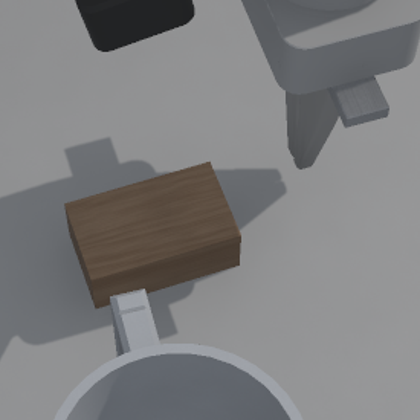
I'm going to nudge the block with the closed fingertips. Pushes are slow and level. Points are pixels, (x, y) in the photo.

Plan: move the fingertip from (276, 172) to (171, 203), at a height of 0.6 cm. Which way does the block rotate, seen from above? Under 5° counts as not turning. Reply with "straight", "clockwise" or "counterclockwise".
counterclockwise
